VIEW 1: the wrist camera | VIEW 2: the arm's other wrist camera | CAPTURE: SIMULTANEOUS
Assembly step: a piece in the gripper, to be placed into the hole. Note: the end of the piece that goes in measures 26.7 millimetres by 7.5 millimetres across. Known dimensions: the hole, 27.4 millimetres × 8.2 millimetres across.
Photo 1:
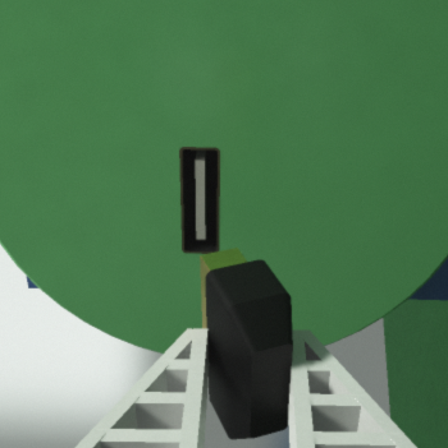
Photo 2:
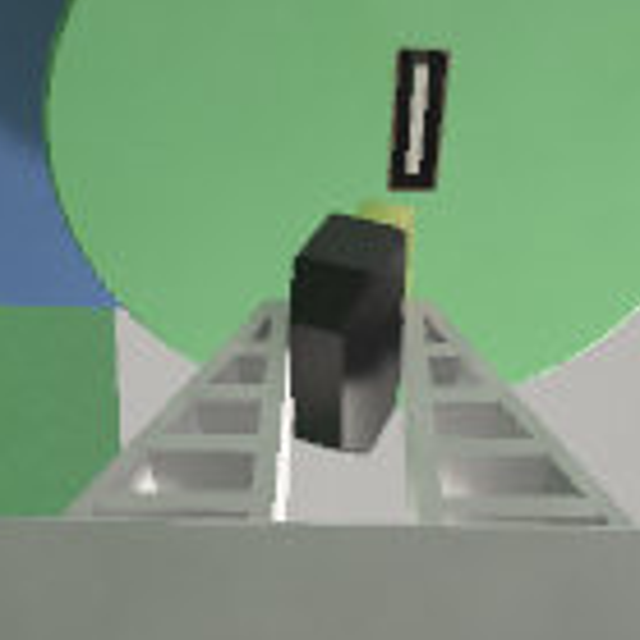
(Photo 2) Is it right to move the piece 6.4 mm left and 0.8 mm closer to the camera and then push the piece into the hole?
No. That move goes the wrong way. Tilt the piece's rear end 22° right and 3° farther from the camera, pivoting on its leading end. Shift the piece 6.4 mm right and 0.8 mm closer to the camera. Then slide it straight in.
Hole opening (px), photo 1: (200, 203)
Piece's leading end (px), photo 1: (219, 308)
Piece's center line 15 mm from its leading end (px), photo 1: (247, 355)
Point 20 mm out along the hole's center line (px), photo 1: (195, 247)
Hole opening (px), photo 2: (417, 123)
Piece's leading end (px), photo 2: (387, 280)
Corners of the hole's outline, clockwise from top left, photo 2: (399, 50), (448, 51), (433, 189), (389, 188)
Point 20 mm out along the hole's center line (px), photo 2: (422, 183)
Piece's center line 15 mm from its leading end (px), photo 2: (348, 340)
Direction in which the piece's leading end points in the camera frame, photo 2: [0.40, -0.60, 0.69]
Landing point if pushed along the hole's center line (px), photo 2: (381, 130)
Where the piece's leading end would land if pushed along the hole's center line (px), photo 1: (226, 197)
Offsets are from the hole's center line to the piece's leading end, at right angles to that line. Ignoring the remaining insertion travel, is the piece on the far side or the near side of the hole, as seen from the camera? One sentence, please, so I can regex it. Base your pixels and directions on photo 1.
It is on the near side.
